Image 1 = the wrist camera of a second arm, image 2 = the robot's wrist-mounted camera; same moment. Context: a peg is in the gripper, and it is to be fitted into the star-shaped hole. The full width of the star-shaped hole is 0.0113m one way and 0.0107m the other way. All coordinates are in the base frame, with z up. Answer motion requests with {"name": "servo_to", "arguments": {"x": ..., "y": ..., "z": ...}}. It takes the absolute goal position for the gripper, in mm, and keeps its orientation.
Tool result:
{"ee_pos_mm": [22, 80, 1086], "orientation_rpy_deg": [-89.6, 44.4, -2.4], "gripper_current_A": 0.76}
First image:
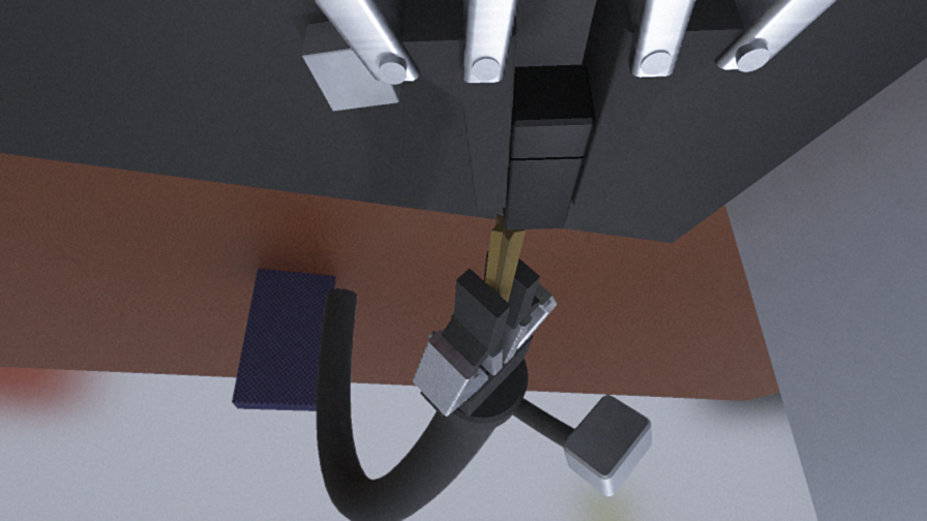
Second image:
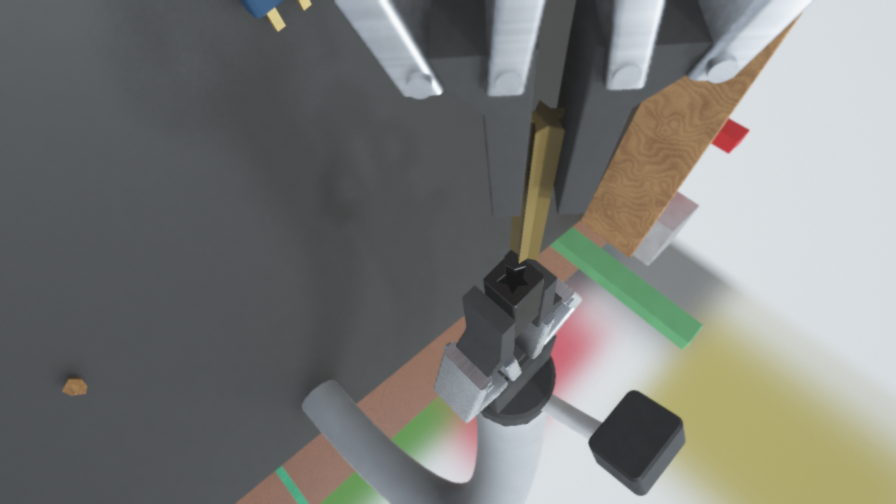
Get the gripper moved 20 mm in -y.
{"name": "servo_to", "arguments": {"x": 22, "y": 60, "z": 1086}}
